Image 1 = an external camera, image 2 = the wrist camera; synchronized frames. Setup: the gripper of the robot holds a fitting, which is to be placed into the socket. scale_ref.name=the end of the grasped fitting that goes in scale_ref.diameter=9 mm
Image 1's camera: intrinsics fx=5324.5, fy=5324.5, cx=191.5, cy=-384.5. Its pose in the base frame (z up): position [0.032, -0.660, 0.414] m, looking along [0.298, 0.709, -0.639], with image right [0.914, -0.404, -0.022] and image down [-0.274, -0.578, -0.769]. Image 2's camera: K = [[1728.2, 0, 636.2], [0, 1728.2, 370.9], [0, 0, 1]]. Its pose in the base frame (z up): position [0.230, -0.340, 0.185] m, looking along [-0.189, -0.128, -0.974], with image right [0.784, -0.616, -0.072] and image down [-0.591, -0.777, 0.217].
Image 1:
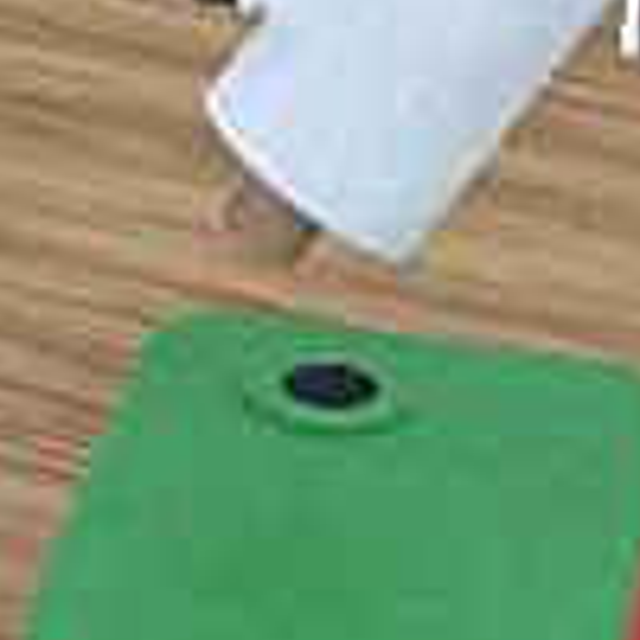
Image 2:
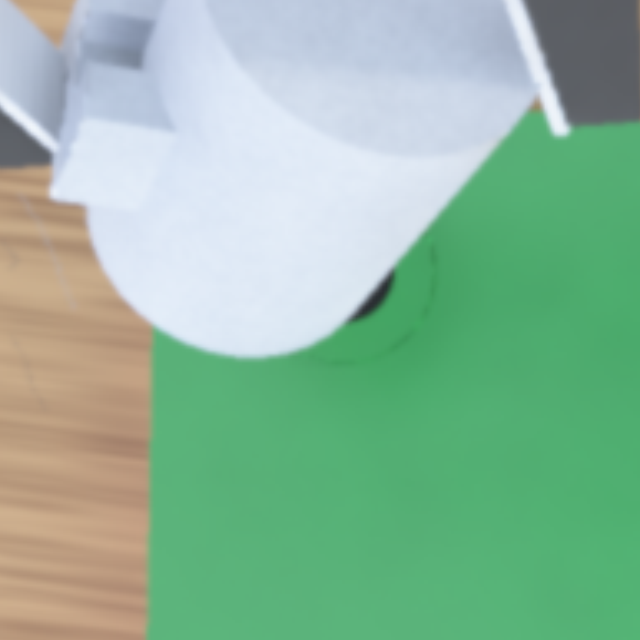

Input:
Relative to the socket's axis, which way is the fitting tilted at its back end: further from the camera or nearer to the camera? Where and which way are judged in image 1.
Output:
further
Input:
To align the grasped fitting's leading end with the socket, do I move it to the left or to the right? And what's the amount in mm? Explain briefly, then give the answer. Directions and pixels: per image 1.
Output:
Tip at (255, 241), socket at (330, 386)
Gap along the axis ≈ 15.3 mm
Pushed straight in, it lands at (246, 382)
Its miss has a component of 83.7 px to the left
Scale that way ≈ 10.13 px/mm
Offset = 83.7 / 10.13 = 8.3 mm
Answer: right, 8.3 mm
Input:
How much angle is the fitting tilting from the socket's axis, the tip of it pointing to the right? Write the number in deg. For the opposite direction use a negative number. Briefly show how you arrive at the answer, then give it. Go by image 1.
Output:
Tip at (255, 241)
20 mm back along its center line: (378, 84)
If it were straight, that would be at (266, 52)
The difference has a component of 114.3 px to the right
At about 10.32 px/mm, that's 114.3 / 10.32 = 11.1 mm
Its back end leans asin(11.1 / 20) = 34° that way, so its tip points to the left
Answer: -34
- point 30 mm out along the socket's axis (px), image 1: (348, 107)
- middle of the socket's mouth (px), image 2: (345, 273)
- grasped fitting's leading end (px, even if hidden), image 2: (213, 258)
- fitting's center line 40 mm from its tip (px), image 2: (354, 35)
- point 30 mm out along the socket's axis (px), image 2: (251, 194)
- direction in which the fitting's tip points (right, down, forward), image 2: [-0.45, 0.34, 0.82]
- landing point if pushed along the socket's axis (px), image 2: (264, 292)
